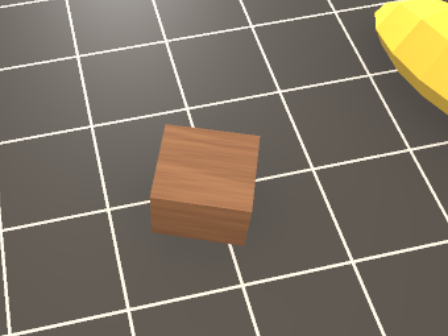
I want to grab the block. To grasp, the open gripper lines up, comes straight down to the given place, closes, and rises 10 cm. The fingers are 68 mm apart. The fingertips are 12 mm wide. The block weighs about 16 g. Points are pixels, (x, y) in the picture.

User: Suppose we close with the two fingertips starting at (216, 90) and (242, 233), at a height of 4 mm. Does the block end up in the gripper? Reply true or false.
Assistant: false
